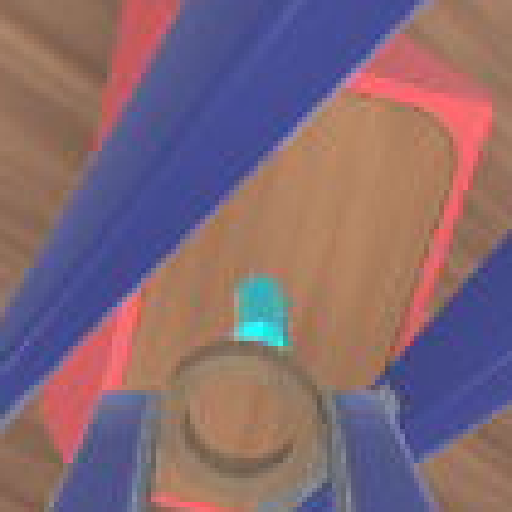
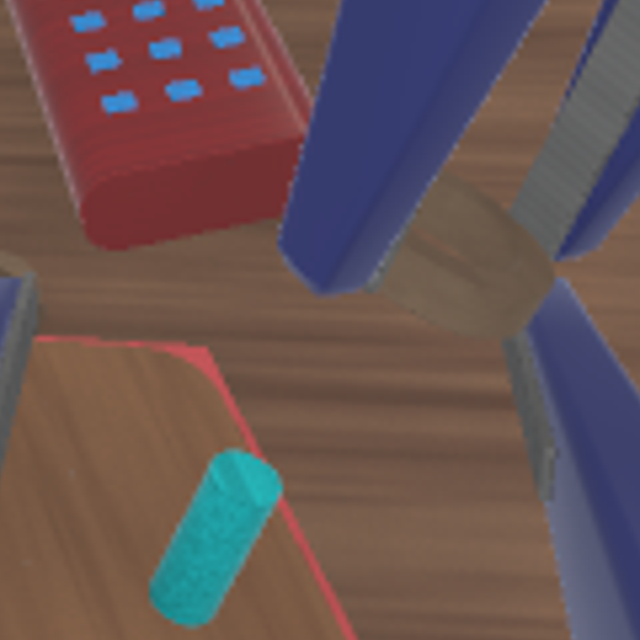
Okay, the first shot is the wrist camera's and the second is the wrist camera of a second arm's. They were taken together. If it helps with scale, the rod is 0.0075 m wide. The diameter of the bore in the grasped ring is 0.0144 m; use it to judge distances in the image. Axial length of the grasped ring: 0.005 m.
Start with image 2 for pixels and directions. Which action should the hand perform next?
Tilt the grasped ring's back end 3° to the left and 5° toward the viewer, pivoting on its leading end. Shift the grasped ring 0.5 cm to the left. Then guide it straight on.
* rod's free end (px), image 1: (257,343)
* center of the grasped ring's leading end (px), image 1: (242,411)
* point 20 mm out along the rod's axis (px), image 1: (255,405)
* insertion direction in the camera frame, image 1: [0.02, -0.48, 0.88]
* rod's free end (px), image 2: (246,477)
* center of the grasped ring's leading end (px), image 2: (420,263)
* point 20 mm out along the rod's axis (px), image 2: (328,323)
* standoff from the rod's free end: 3.1 cm
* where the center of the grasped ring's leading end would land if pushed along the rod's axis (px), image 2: (284,507)
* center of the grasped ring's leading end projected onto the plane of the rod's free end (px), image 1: (246,315)
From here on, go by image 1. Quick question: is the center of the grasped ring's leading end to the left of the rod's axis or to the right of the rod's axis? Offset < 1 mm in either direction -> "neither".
left
